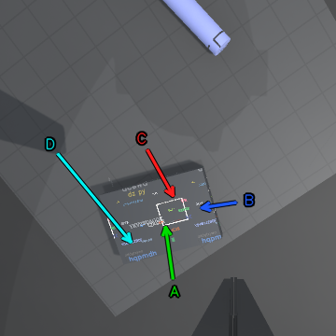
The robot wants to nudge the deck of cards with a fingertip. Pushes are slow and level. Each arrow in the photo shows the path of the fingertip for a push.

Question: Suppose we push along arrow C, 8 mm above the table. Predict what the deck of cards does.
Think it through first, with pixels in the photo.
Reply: The push goes from [147, 150] to [172, 195].
In the photo, it goes mostly down.
The center of mass is at [163, 215].
The push's line passes right of the center of mass.
Pushing down, right of the center of mass, turns it clockwise.
Answer: It slides, and turns clockwise by about 20° (seen from above).
